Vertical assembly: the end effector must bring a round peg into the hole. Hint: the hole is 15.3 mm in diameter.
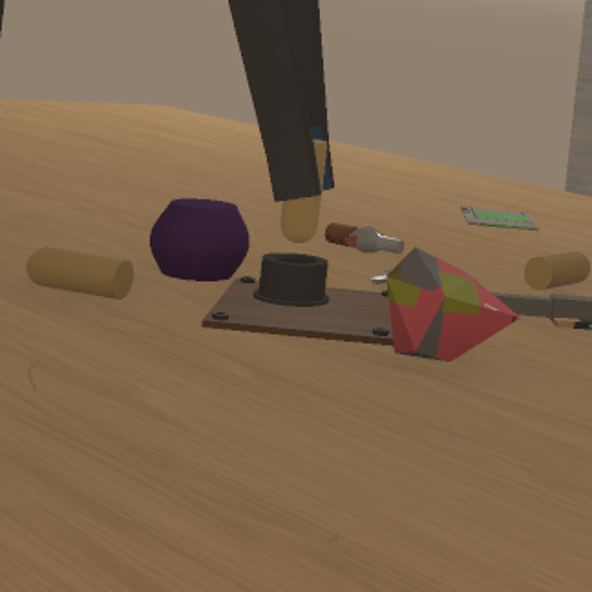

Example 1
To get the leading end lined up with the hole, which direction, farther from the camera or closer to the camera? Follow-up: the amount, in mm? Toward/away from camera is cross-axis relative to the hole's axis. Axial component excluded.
Hard to tell from this view: somewhere between 7 mm closer and 10 mm farther. I'd look again from closer, or from another side.
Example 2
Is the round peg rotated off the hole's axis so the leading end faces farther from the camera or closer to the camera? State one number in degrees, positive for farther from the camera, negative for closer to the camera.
0
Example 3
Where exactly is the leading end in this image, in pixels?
(297, 242)
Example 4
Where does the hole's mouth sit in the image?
(295, 259)
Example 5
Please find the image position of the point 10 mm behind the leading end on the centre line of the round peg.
(299, 217)
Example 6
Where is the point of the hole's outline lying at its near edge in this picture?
(295, 262)
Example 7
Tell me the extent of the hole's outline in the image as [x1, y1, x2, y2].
[275, 255, 314, 262]
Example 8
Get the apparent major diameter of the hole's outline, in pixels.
39
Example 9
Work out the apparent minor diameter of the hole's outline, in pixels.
7
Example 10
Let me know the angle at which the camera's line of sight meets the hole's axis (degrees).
80
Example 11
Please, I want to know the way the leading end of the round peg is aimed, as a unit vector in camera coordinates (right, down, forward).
[-0.11, 0.99, 0.00]
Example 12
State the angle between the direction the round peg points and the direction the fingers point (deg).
15
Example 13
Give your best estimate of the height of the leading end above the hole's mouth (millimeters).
6
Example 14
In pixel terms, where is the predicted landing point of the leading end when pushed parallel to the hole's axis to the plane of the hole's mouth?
(295, 259)
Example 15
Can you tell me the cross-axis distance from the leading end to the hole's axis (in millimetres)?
0
